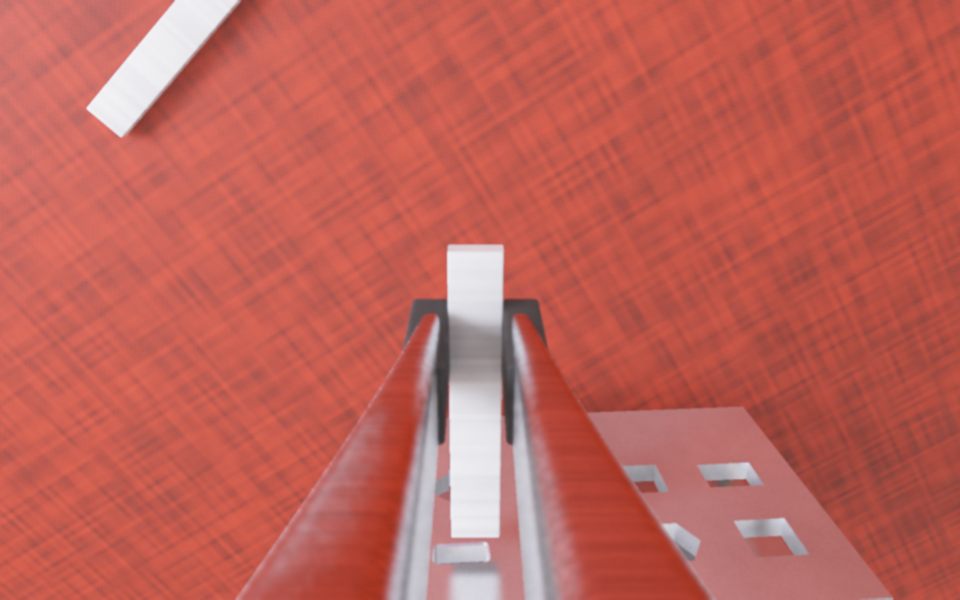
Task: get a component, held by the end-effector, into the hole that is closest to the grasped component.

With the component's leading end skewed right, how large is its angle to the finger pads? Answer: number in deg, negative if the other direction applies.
0.0
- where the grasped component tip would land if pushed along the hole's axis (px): (475,550)
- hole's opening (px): (461,553)
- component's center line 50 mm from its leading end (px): (475,354)
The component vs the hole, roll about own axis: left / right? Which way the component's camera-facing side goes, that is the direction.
left
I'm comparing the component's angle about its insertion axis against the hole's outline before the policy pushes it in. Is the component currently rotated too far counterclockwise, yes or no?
No.
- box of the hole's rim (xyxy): [434, 543, 488, 563]
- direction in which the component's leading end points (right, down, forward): [0.00, 0.92, 0.38]
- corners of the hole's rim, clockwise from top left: (434,545), (486,543), (488,560), (434,563)
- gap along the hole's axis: 6.1 mm
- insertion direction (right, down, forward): [0.00, 0.92, 0.38]
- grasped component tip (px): (475,530)
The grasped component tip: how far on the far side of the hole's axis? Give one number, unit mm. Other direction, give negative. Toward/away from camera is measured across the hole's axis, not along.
1.0
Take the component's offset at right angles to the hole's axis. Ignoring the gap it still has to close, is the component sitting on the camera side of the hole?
No
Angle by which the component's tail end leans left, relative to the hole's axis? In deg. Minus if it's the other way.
0.0
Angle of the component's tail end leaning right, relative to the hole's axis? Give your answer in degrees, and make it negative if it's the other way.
0.0
